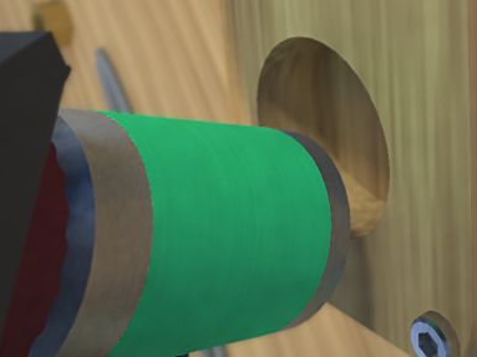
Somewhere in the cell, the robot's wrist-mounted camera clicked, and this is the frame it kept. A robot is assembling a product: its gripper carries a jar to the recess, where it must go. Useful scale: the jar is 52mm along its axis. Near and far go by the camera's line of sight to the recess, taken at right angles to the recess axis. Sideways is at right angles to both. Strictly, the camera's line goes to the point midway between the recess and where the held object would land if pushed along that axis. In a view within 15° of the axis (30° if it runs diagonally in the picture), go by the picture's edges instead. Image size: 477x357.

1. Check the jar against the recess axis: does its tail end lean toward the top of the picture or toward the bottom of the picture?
Up
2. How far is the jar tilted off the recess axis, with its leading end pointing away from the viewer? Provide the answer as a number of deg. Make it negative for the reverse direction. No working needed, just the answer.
21
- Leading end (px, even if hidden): (283, 226)
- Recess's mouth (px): (317, 138)
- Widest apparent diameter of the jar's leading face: 166 px
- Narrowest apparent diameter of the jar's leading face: 121 px
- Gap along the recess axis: 8.0 mm
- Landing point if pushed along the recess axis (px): (330, 203)
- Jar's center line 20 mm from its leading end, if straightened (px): (137, 297)
